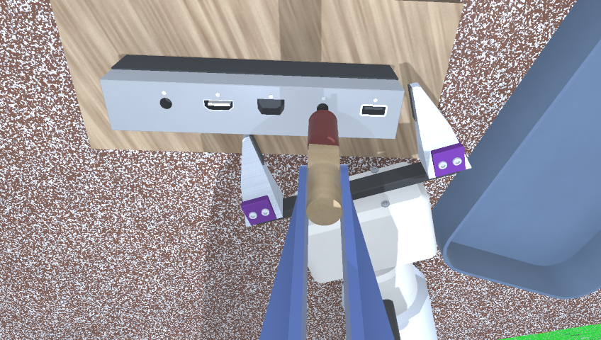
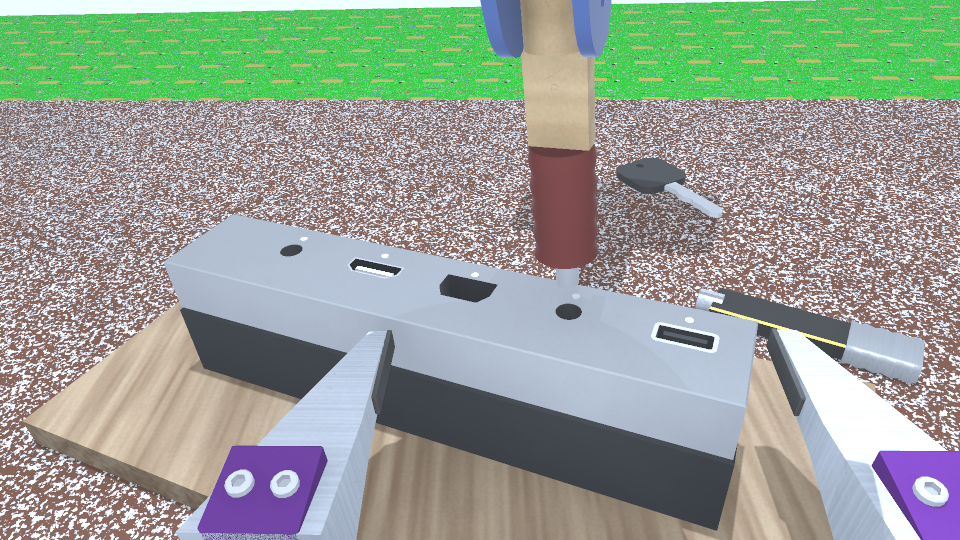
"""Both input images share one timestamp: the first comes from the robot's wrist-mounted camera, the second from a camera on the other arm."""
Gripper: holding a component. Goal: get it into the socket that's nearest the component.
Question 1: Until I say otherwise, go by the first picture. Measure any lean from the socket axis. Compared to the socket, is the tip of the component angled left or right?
Right.
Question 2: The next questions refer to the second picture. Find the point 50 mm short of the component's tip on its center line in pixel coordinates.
(557, 63)
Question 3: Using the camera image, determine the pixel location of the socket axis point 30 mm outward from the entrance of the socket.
(572, 199)
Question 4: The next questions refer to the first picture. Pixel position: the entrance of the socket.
(322, 108)
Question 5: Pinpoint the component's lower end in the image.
(322, 115)
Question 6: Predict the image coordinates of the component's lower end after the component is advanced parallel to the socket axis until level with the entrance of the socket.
(321, 108)
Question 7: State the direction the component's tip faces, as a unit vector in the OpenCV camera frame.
[0.04, -0.55, 0.84]
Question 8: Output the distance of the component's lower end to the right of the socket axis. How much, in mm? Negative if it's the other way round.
-0.4
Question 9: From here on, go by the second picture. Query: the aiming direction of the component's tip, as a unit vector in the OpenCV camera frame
[0.10, 0.83, 0.55]
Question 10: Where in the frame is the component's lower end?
(567, 282)
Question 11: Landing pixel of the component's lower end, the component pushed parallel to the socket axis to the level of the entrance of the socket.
(566, 310)
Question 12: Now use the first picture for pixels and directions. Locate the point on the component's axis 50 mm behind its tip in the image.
(323, 169)
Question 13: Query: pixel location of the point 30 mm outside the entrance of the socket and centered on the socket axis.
(327, 135)
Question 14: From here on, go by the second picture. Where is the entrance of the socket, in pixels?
(568, 311)
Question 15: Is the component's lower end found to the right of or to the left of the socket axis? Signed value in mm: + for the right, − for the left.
-0.4
